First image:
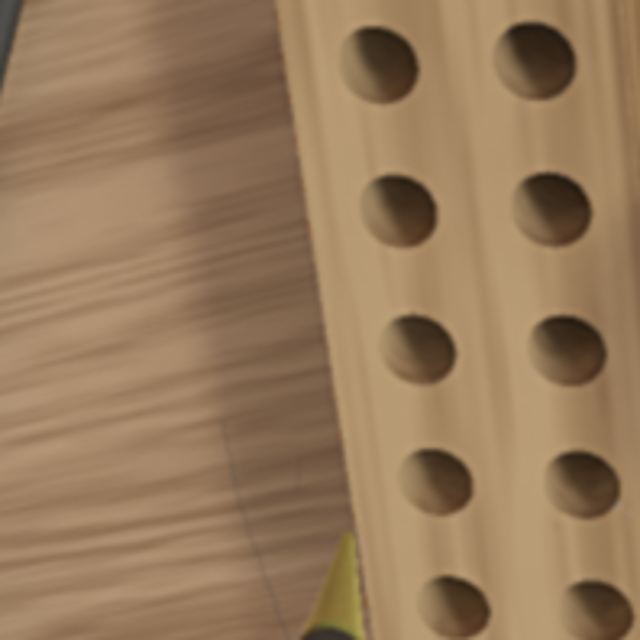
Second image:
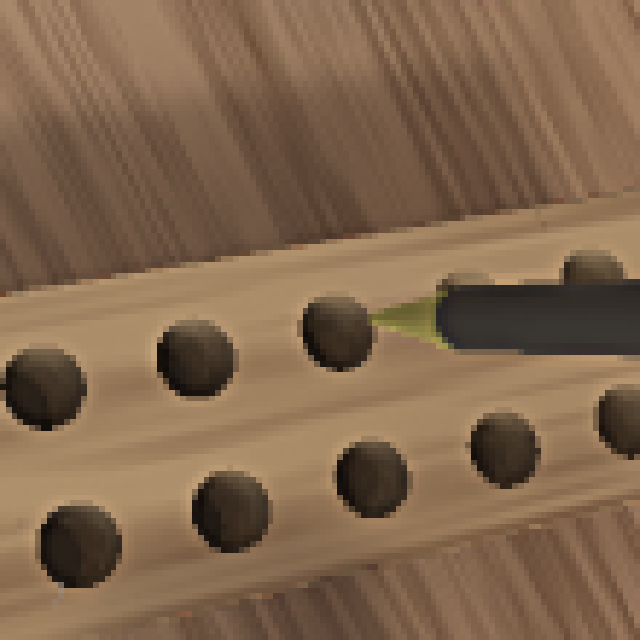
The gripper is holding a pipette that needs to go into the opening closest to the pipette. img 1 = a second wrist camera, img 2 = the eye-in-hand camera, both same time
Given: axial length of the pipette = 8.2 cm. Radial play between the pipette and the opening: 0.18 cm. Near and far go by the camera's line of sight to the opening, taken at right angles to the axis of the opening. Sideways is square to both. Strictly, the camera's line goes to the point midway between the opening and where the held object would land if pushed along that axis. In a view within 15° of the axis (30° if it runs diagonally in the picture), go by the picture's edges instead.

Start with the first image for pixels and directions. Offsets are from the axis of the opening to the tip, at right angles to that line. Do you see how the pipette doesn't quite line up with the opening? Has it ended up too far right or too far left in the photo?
It's ended up too far right.
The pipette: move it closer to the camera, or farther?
Farther
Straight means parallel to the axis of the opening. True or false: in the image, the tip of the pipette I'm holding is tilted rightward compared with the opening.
False
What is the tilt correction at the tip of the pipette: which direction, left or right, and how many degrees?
Right, 9°
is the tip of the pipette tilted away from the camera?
yes
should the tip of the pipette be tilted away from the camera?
no
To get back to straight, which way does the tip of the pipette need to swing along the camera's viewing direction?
Toward the camera
